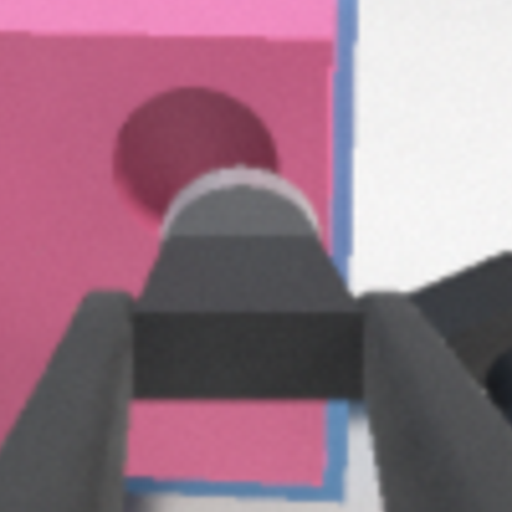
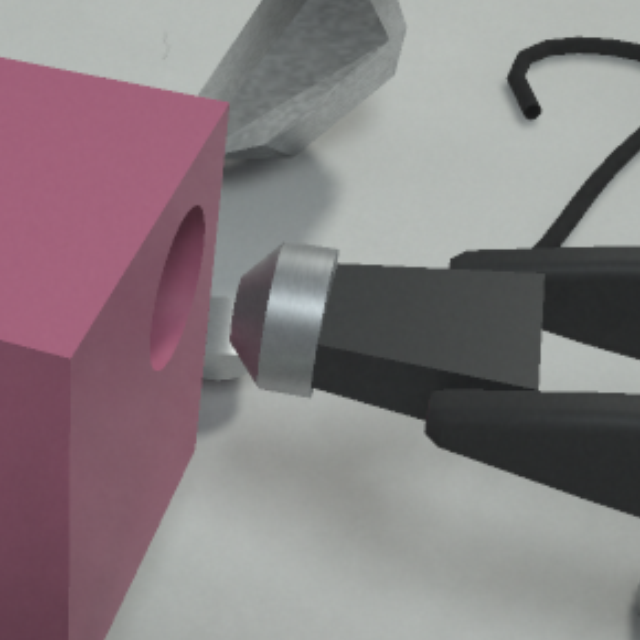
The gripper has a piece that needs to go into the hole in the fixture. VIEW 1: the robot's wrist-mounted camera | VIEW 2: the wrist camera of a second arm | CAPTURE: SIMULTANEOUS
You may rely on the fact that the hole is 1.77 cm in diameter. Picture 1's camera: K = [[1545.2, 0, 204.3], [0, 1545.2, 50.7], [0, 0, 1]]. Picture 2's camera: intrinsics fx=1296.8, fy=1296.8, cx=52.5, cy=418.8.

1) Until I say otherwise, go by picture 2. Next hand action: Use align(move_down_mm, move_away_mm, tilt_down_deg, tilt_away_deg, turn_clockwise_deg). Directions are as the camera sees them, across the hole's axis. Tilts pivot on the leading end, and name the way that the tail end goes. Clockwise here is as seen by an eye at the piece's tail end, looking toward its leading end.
align(-0.6, -7.0, 4, -3, 0)
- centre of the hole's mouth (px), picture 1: [195, 168]
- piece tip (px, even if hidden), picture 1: [239, 231]
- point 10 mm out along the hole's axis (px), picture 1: [184, 200]
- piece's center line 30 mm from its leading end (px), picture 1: [247, 353]
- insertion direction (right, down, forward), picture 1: [0.09, -0.25, 0.96]
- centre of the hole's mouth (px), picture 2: [178, 288]
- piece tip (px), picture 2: [237, 309]
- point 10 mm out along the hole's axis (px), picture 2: [271, 311]
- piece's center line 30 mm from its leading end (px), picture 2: [525, 357]
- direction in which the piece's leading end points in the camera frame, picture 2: [-0.96, -0.18, 0.23]
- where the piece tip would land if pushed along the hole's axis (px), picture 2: [190, 298]
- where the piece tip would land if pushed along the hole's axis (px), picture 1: [243, 213]
